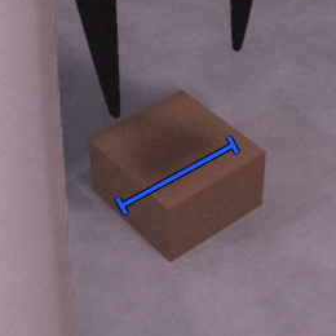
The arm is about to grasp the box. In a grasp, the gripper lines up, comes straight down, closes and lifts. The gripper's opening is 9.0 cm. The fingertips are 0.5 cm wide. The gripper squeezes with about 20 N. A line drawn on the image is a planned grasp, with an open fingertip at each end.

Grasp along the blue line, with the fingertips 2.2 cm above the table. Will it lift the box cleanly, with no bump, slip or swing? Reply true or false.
true
